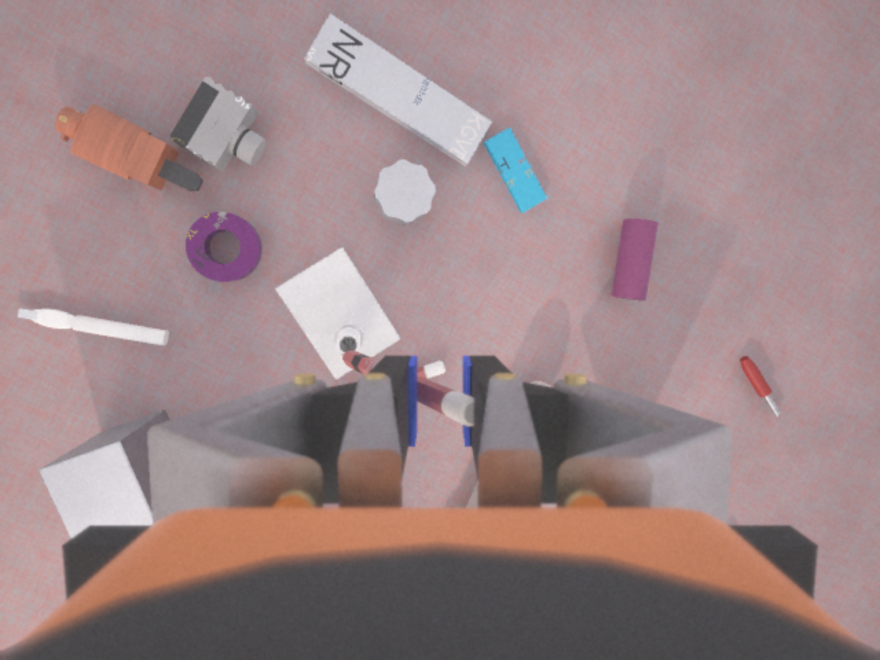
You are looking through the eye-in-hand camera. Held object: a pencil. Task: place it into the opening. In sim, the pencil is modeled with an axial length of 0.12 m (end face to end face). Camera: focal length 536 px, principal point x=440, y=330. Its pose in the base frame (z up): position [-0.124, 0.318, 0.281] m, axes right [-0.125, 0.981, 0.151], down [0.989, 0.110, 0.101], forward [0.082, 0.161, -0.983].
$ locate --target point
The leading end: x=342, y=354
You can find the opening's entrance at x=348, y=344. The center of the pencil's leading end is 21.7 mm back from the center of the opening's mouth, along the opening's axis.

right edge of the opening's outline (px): x=357, y=344
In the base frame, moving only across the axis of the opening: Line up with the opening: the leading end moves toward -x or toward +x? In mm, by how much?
-x, 2.0 mm
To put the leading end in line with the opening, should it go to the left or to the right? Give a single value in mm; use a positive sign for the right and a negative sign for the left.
2.3
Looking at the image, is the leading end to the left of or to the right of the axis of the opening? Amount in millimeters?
left, 2.3 mm
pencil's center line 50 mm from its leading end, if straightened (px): x=338, y=374
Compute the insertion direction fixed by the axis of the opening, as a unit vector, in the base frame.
[0.00, 0.00, -1.00]
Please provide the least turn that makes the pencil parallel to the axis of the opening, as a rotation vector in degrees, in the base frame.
[18, 3, 0]
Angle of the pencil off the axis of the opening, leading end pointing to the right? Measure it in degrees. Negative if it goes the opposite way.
-18
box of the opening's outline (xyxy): [339, 336, 357, 353]
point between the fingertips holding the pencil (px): x=439, y=393
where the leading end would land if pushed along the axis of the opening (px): x=343, y=348
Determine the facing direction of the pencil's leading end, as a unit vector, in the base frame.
[0.04, -0.31, -0.95]
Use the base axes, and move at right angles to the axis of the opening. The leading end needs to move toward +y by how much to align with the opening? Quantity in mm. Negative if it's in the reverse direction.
2.1
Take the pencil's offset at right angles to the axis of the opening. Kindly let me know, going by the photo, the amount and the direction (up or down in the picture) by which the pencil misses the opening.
Down, 1.7 mm
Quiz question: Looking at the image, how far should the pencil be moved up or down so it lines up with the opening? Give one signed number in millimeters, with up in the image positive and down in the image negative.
+1.7 mm
